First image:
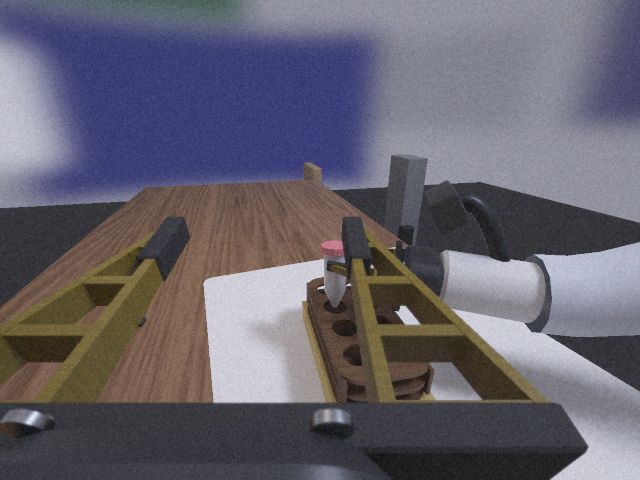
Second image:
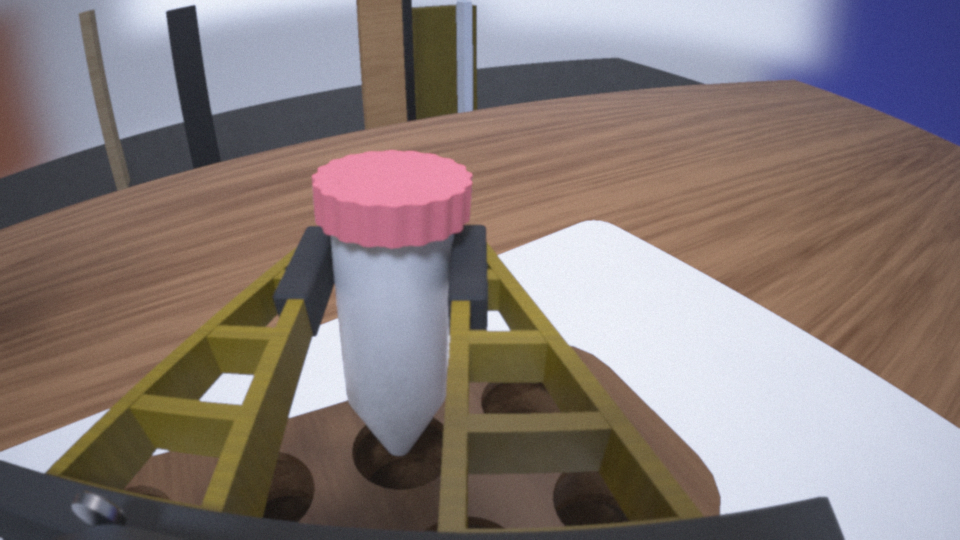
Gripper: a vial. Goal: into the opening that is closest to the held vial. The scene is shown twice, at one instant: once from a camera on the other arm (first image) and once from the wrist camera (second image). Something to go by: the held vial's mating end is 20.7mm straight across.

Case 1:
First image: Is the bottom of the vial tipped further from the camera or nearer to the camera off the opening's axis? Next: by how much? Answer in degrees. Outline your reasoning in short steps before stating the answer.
If it were straight, the vial would be seen about 55° from end-on
It's seen about 60° from end-on
Its back end leans 60 - 55 = 5° further from the camera, so its bottom points nearer to the camera
So: 5° nearer
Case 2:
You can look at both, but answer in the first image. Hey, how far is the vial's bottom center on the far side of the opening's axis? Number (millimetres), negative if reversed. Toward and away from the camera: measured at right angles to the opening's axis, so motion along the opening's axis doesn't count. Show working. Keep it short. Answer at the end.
The first image: bottom at (334, 306), opening at (335, 306)
The second image: bottom at (398, 447), opening at (402, 447)
Let g be the gap along the axis, d the offset away from the first image's camera, and s the offset to the right in the first image
s ≈ -0.1 mm
In the first image it looks -0.1 mm out along the axis: 0.82 g + 0.57 d = -0.1
In the second image it looks -0.8 mm across the axis (right is positive): 1.0 d - 0.05 s = -0.8
Solving: g = 0.4 mm, d = -0.8 mm
So: -0.8
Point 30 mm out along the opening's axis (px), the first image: (336, 279)
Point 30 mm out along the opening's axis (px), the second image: (387, 350)
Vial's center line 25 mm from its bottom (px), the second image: (395, 365)
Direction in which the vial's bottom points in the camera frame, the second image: [-0.07, 0.87, 0.50]
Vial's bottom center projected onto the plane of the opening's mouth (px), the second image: (398, 448)
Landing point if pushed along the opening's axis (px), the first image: (334, 306)
